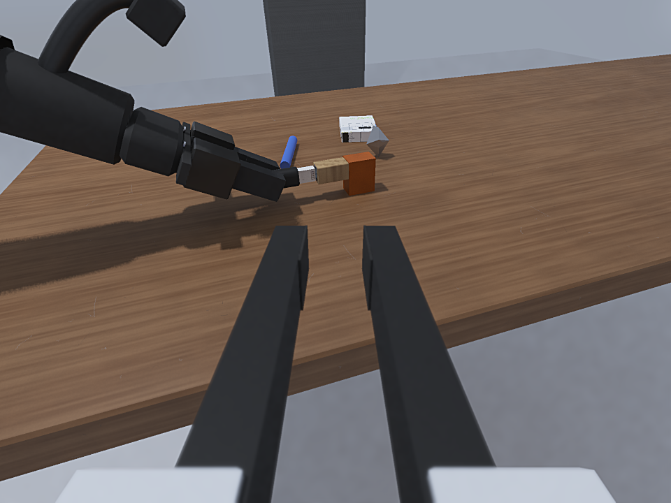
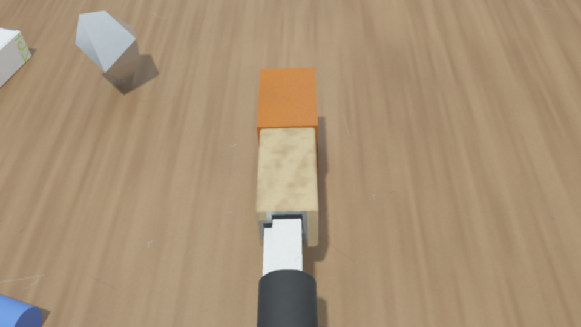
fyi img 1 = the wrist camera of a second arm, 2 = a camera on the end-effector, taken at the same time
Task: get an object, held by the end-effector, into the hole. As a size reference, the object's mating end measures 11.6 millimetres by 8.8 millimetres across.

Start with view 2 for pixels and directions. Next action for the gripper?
It's lined up and straight, so push it straight in.
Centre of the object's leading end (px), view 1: (314, 173)
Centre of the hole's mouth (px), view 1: (315, 173)
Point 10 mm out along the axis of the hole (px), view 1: (304, 175)
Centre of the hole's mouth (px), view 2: (287, 229)
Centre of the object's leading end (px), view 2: (287, 233)
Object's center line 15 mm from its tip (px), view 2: (287, 287)
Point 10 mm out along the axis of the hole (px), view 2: (287, 264)
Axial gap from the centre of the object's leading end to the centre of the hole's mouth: 1.2 mm
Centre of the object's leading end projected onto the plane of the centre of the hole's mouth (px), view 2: (287, 229)
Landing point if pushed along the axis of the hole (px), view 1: (315, 173)
